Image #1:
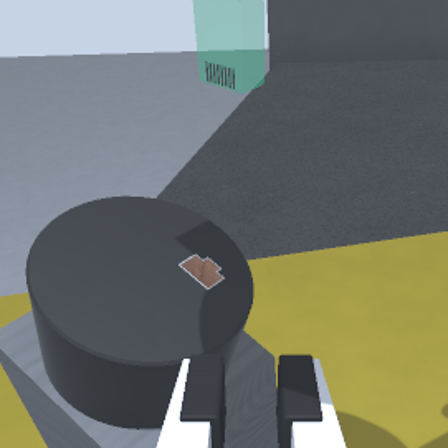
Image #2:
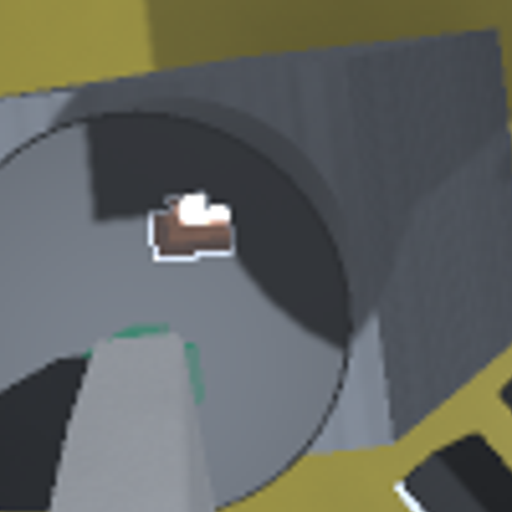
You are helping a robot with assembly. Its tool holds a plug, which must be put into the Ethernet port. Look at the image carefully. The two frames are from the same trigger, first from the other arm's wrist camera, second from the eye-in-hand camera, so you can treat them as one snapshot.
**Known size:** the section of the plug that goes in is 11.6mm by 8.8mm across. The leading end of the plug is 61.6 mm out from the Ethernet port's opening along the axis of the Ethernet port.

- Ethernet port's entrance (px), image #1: [201, 271]
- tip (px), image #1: [231, 83]
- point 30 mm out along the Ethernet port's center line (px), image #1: [218, 191]
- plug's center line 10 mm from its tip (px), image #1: [229, 23]
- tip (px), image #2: [156, 370]
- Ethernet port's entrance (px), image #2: [191, 232]
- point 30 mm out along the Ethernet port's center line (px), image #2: [164, 266]
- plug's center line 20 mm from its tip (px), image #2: [75, 425]
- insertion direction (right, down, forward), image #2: [0.01, 0.04, 1.00]
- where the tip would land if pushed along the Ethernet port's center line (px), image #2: [214, 275]
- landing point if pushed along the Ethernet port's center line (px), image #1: [192, 287]
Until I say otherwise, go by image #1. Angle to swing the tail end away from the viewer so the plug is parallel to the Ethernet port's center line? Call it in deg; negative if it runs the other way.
-9
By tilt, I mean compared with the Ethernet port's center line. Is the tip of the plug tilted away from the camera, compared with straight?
No
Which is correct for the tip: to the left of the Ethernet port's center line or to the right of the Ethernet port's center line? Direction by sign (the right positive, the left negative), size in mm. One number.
-1.9
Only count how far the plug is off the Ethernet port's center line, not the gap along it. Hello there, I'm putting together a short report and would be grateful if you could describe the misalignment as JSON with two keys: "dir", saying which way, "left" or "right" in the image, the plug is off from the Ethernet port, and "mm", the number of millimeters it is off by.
{"dir": "left", "mm": 1.9}
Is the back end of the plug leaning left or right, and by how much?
Left, 15°
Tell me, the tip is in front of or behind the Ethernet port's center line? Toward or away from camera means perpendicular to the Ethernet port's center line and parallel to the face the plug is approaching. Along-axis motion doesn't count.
in front
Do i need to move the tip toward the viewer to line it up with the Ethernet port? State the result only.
no
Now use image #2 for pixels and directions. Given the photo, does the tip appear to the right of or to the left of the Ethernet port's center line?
right
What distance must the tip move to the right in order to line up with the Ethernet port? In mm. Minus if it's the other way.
-3.6
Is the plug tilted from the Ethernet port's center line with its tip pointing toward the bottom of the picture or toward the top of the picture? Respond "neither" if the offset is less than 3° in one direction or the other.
up
